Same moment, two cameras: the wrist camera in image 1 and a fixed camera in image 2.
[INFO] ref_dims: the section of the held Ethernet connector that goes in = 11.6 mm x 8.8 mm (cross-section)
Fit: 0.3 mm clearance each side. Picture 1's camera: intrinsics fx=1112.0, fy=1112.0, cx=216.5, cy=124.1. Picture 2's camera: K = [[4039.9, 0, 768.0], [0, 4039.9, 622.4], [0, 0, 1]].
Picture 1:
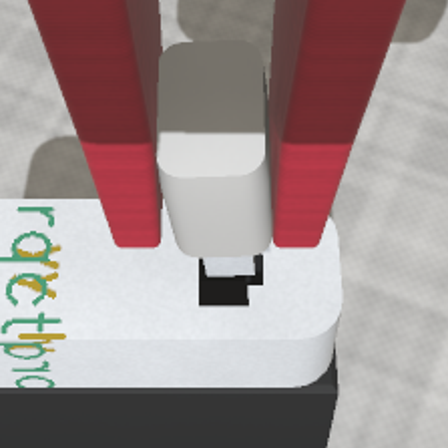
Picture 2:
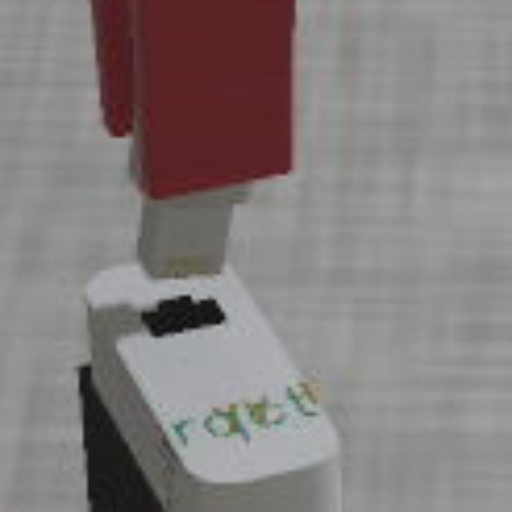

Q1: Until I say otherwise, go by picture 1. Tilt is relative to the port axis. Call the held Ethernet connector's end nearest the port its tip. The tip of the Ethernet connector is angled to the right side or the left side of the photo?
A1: It is angled to the right side.

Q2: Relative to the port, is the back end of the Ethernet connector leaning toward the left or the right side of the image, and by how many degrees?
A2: Toward the left side, 4 degrees

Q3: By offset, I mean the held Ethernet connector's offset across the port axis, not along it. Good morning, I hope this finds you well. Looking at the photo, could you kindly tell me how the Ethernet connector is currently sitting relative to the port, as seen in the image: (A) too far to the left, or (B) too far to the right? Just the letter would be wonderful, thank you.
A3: B

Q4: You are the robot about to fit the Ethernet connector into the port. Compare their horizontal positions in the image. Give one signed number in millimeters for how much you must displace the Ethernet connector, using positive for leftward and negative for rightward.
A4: +0.9 mm

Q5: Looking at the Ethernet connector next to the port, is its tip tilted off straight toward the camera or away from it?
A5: Its tip is tilted off away from the camera.

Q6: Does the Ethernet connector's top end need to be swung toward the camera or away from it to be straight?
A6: The top end needs to be swung away from the camera.
